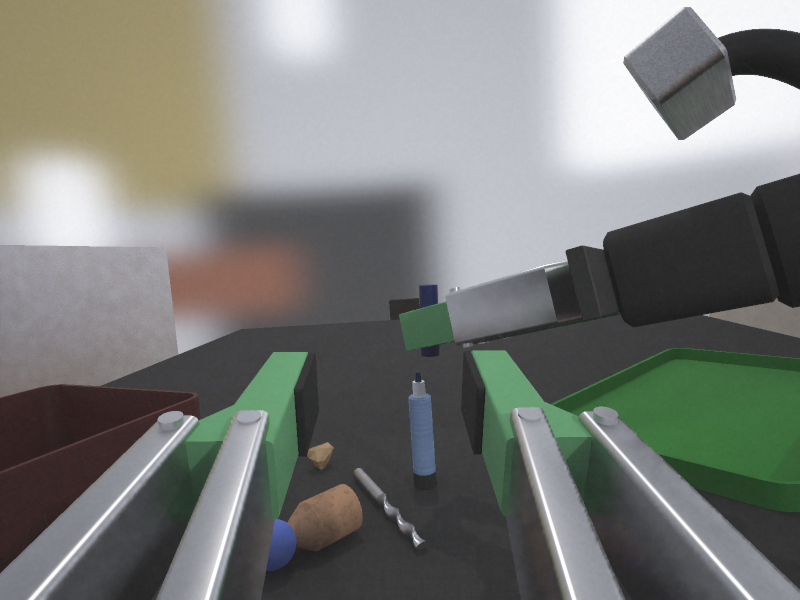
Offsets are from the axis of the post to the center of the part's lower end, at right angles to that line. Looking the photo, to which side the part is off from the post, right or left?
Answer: Right
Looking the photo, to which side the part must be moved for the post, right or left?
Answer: Left
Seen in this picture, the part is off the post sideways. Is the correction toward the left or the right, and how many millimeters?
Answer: Toward the left, 6.9 mm
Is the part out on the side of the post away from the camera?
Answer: No
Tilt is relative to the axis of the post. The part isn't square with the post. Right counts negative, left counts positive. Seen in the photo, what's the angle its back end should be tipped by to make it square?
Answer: 2.2°
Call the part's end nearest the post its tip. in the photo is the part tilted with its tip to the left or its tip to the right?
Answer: left
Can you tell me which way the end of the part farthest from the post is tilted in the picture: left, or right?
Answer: Right
